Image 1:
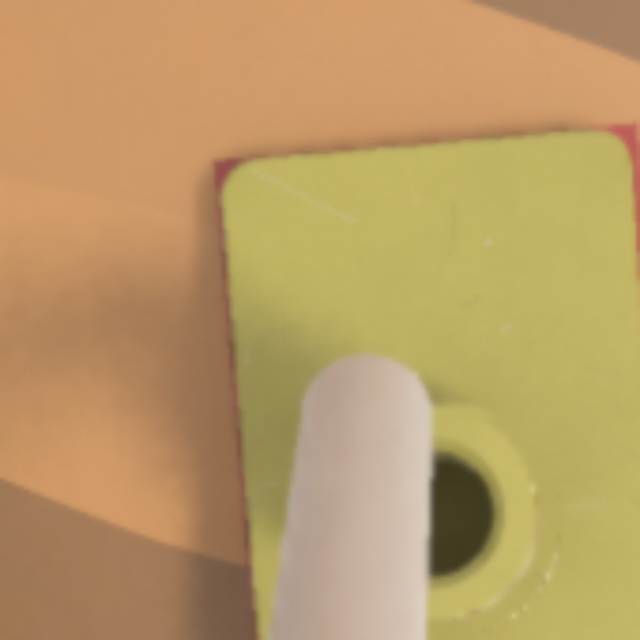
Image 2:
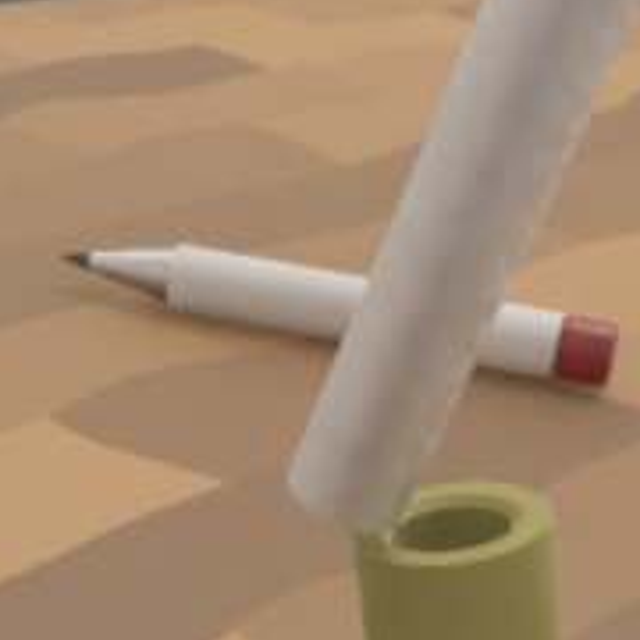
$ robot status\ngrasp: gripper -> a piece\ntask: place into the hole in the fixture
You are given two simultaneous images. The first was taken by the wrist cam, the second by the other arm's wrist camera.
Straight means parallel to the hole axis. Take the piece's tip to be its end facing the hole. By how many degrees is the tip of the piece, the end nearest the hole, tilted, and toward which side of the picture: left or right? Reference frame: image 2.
28.3° to the left

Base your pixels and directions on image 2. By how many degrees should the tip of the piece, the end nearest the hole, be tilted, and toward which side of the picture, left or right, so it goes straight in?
28.3° to the right

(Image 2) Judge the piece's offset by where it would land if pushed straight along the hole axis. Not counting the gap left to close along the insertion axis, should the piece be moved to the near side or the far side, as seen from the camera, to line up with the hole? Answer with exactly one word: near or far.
far

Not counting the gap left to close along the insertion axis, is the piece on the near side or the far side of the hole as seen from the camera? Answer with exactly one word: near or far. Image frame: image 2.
near

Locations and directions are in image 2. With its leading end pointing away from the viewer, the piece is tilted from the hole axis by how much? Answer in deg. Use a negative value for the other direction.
+8.2

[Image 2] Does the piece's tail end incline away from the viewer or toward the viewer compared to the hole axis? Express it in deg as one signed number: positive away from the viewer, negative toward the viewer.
-8.2

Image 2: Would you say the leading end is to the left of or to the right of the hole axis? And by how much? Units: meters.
Left, 0.009 m
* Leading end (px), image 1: (367, 415)
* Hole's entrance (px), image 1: (429, 513)
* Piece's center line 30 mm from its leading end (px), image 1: (351, 584)
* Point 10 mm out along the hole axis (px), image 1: (421, 508)
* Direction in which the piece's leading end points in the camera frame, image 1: [0.00, -0.58, 0.82]
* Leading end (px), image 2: (344, 497)
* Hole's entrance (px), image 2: (450, 522)
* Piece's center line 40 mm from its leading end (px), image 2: (530, 73)
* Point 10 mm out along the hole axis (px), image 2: (439, 419)
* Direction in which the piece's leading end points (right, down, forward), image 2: [-0.33, 0.74, 0.58]
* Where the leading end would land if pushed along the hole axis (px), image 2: (351, 543)
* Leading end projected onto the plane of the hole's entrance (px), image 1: (372, 420)

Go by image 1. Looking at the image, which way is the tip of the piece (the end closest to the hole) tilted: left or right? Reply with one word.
left

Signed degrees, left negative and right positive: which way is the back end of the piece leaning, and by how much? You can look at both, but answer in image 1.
+2.6°
